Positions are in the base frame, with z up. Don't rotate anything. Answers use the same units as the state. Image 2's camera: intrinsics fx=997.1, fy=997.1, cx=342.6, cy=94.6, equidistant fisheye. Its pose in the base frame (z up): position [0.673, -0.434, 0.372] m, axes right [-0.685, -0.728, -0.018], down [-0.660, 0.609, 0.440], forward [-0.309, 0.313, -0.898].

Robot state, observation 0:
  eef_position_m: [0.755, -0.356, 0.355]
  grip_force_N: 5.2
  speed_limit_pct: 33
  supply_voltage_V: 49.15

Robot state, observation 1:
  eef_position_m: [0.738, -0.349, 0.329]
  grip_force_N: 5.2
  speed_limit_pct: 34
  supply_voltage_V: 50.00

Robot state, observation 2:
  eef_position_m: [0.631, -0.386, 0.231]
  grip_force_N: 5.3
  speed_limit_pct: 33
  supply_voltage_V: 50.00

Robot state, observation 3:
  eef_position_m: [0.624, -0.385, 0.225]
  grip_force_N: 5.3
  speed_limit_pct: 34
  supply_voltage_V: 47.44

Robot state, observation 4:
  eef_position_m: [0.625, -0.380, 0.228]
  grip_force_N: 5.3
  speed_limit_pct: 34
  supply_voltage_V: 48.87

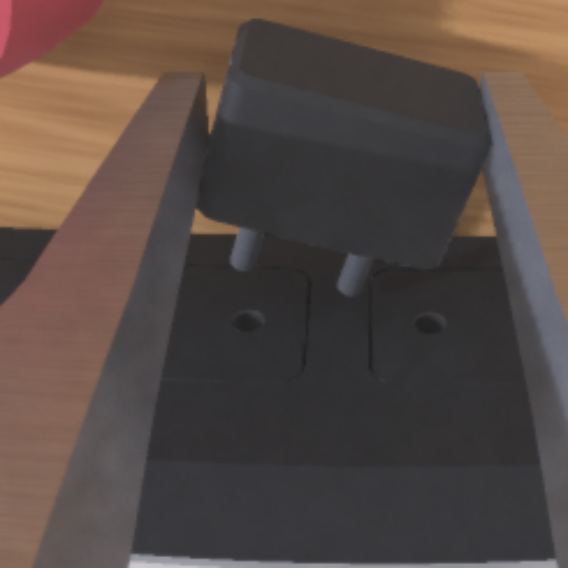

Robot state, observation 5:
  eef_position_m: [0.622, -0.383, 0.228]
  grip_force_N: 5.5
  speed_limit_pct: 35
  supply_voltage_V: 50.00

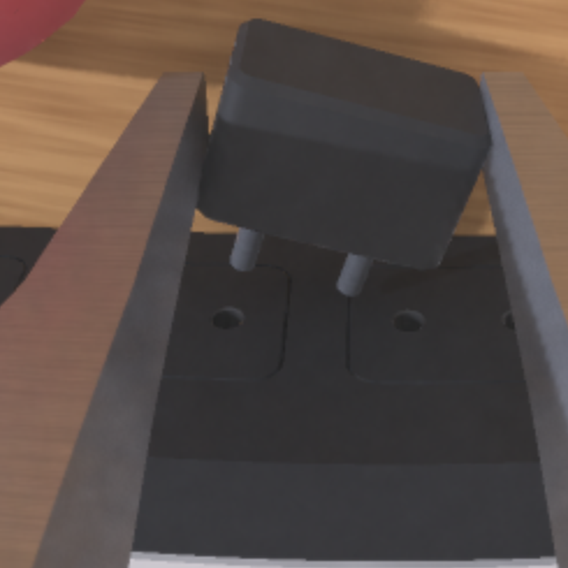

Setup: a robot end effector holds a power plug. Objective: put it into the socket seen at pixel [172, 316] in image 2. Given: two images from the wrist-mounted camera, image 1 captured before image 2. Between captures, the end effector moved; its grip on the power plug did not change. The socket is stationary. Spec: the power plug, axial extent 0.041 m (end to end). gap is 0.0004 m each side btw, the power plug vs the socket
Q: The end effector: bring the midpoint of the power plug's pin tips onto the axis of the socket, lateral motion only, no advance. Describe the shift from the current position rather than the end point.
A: [0.014, 0.015, 0.006]
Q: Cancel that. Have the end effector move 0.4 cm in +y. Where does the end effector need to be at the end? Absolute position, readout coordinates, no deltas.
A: [0.622, -0.379, 0.228]
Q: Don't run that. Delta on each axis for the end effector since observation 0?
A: [-0.133, -0.027, -0.127]
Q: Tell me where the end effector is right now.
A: [0.622, -0.383, 0.228]
